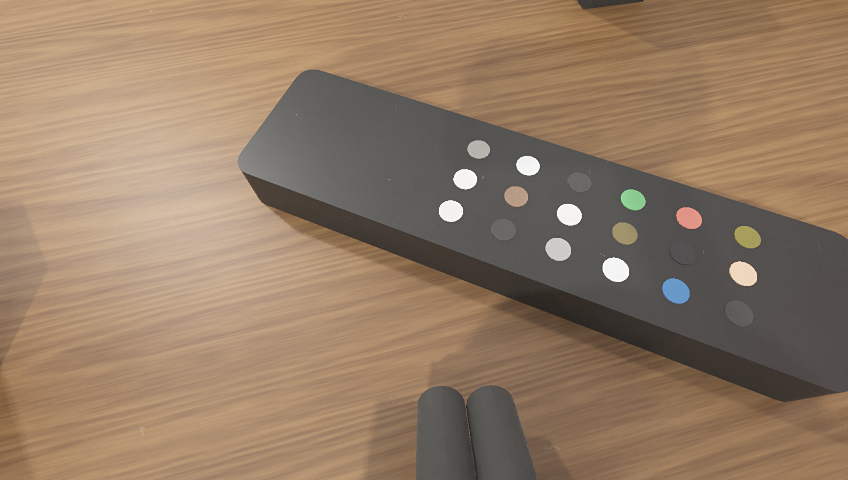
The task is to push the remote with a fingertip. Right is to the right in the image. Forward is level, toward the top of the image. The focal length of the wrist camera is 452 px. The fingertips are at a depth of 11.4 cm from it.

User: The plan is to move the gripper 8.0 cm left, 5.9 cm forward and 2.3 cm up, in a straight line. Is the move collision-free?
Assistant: Yes.

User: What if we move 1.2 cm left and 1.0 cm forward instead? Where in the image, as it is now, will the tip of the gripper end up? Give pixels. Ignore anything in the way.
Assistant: (418, 365)

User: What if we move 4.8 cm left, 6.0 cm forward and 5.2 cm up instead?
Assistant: (243, 73)
